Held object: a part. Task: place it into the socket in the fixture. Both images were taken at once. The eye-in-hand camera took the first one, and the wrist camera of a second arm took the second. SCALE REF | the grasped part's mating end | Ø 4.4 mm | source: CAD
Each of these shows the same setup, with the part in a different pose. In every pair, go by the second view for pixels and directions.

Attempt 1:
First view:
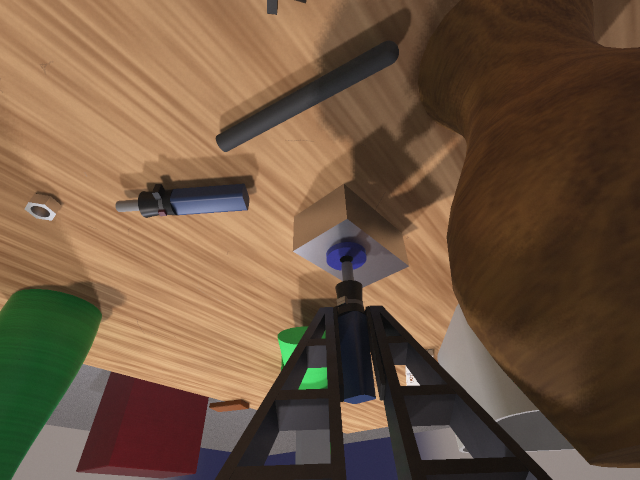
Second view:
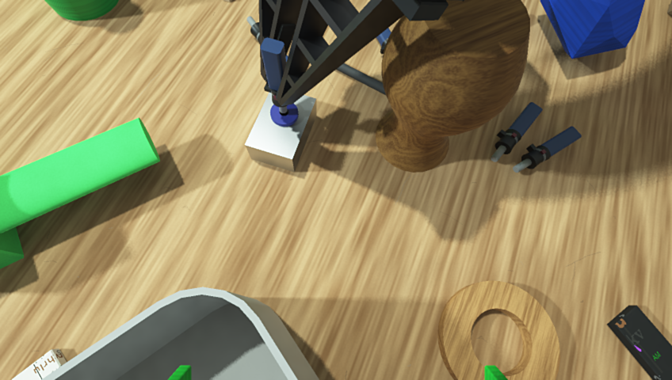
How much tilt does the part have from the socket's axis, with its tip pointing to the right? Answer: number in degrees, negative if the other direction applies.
0
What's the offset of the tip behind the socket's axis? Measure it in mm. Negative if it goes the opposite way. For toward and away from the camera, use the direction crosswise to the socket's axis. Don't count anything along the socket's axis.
-0.1
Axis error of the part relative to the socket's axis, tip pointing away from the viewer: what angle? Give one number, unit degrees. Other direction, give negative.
0
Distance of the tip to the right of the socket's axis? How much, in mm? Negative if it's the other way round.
-0.2
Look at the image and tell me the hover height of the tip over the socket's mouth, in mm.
2.1 mm

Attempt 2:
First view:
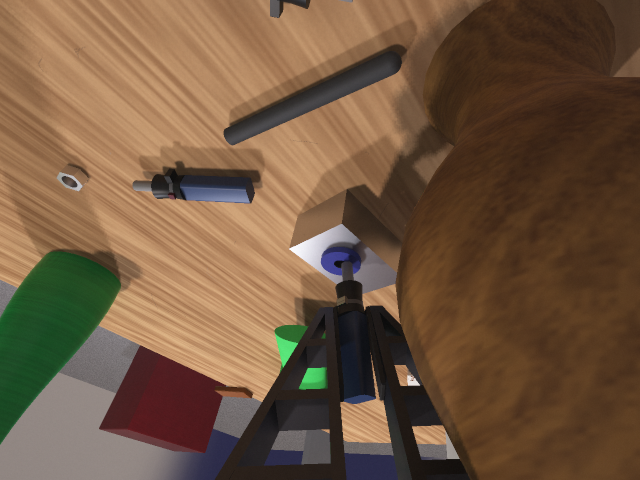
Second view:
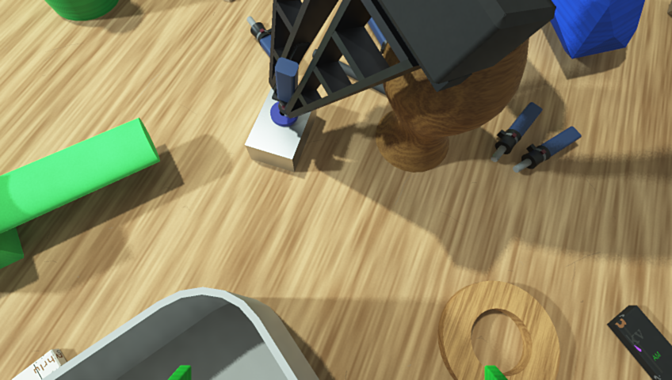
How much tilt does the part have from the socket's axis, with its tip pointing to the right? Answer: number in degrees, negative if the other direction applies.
-3
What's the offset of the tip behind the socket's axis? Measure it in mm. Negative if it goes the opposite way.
-2.0
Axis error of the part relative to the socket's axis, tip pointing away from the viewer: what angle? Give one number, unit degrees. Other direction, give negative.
10
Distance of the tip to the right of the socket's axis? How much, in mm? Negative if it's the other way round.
2.1
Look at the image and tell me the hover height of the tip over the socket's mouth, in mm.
0.5 mm

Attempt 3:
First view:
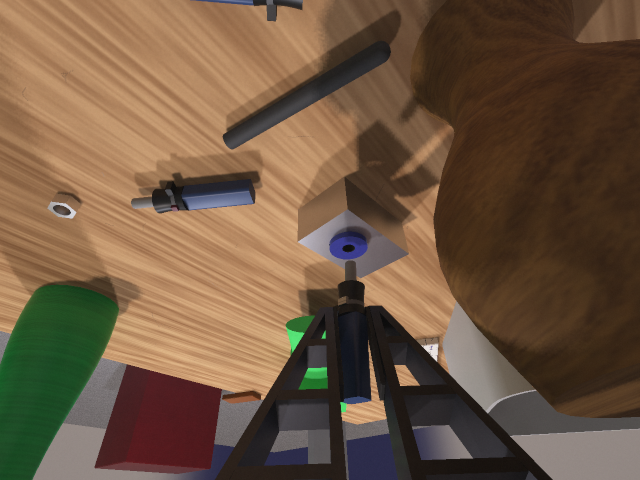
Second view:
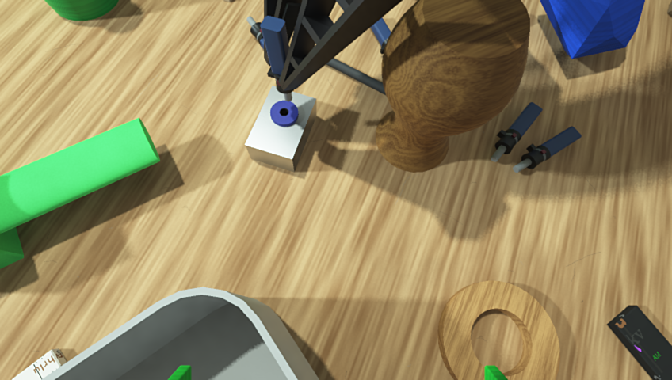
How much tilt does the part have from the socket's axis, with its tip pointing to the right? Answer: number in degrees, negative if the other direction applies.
2
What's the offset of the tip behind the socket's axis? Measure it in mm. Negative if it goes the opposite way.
1.5
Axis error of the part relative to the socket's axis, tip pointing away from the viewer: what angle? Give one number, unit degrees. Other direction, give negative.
-2
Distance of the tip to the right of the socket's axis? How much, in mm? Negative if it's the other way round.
3.7
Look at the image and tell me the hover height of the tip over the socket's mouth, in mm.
10.3 mm

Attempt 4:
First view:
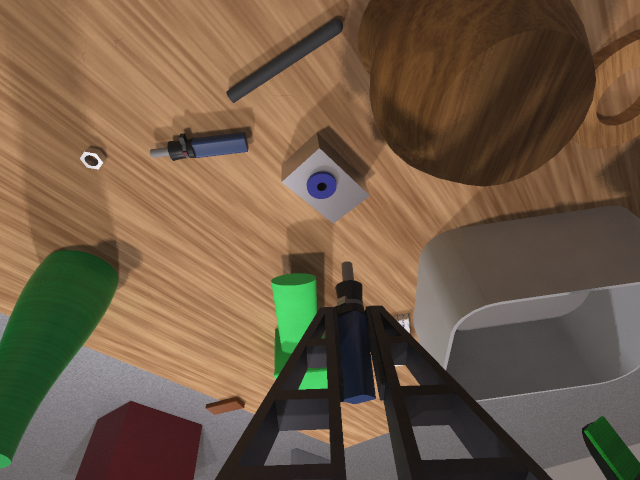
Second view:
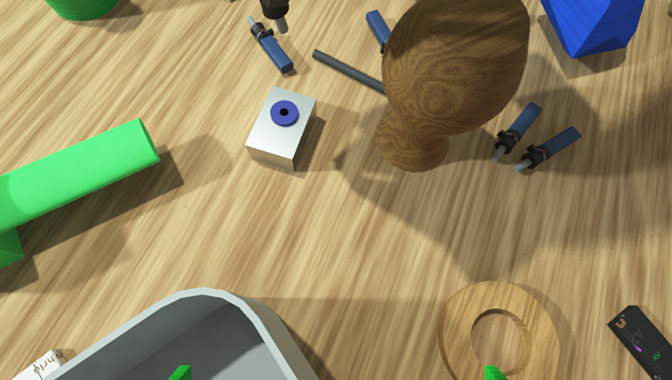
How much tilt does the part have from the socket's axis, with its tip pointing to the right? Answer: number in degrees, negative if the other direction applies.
10
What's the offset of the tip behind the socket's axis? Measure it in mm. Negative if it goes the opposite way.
-2.7
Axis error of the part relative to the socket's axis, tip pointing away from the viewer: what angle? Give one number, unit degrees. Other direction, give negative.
0
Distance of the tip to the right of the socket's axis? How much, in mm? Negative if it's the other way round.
5.6
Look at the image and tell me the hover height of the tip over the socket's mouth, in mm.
63.2 mm

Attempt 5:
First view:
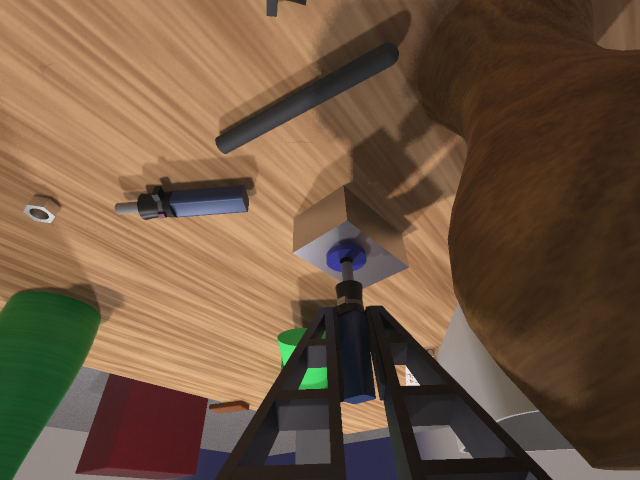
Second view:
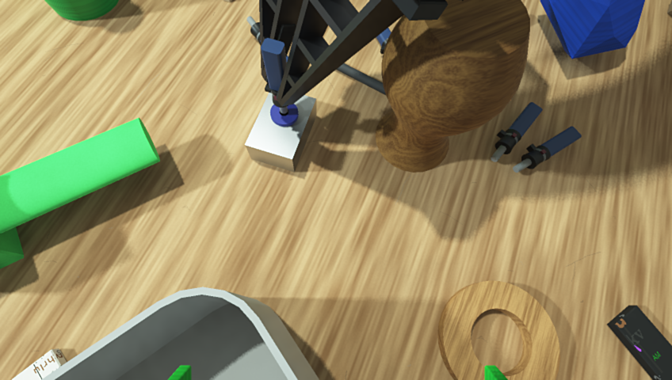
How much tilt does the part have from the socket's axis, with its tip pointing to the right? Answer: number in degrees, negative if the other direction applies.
0
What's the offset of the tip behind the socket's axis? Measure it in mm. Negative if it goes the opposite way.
0.0
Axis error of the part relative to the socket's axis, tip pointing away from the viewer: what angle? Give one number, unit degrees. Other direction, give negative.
0
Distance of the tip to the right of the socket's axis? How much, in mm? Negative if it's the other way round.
0.0
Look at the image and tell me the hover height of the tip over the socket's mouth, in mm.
1.6 mm

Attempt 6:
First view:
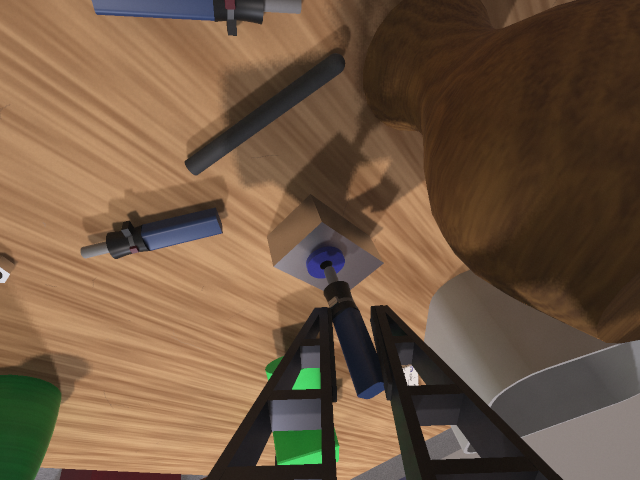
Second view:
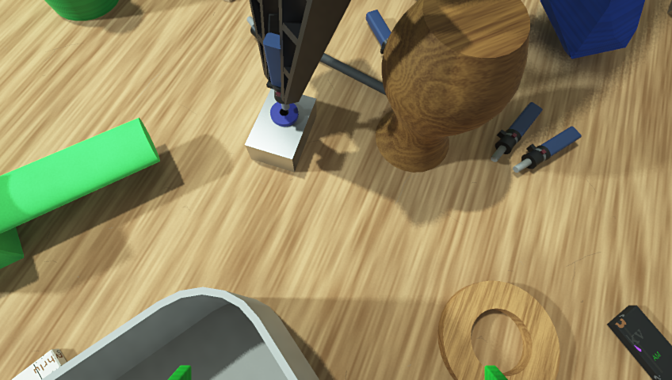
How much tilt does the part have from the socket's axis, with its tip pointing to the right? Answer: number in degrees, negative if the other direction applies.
0
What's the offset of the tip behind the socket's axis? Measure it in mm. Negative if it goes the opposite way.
0.5
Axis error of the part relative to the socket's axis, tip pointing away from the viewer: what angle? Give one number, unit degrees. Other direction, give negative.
0
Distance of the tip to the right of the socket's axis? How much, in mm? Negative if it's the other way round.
1.4
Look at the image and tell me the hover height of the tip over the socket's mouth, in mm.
4.0 mm
